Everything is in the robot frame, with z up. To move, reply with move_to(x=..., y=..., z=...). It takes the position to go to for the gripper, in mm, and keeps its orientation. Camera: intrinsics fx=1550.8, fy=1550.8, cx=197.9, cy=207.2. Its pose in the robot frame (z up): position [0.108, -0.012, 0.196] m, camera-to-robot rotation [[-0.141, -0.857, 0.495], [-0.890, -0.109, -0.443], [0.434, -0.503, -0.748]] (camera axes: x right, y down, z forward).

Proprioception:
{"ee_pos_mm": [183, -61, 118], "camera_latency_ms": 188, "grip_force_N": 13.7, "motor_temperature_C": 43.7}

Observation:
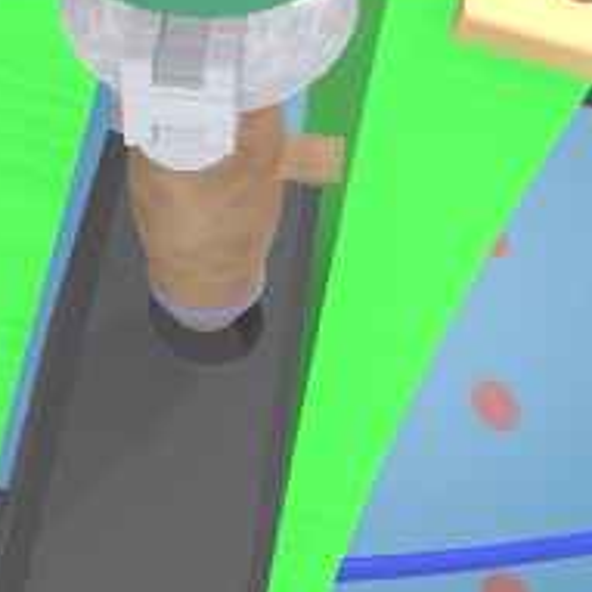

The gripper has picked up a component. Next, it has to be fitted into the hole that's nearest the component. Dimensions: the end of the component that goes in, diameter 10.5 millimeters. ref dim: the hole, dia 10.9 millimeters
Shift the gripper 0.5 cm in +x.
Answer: move_to(x=188, y=-61, z=118)
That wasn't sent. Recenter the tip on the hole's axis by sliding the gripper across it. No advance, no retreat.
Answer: move_to(x=184, y=-62, z=118)
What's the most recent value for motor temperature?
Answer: 43.7 C
